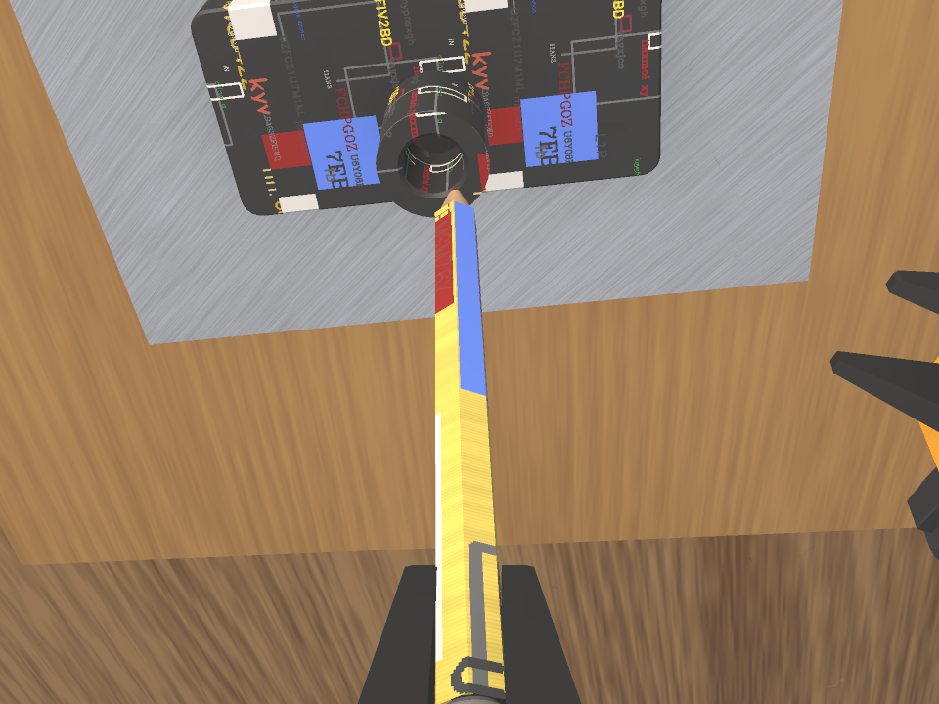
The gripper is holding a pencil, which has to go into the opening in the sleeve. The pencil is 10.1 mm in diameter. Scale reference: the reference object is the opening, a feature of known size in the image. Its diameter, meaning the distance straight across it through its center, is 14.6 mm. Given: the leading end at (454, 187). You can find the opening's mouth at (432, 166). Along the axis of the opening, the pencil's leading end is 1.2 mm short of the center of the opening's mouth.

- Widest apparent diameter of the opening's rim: 62 px
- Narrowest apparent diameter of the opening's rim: 57 px
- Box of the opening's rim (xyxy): [401, 137, 463, 194]
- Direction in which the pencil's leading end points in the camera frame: [-0.03, -0.65, 0.76]
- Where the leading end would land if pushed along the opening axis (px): (454, 185)
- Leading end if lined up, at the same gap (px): (432, 168)
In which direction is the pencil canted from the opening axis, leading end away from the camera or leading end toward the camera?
Toward
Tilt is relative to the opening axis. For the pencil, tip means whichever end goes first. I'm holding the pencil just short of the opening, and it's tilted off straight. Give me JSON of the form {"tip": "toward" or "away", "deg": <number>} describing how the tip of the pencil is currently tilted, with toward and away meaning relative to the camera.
{"tip": "toward", "deg": 4}
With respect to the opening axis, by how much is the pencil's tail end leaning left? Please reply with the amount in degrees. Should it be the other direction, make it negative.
-2
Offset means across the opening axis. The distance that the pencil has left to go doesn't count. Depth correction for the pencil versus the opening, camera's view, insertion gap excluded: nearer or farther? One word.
nearer
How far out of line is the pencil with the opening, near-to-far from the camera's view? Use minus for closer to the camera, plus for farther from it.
+4.4 mm
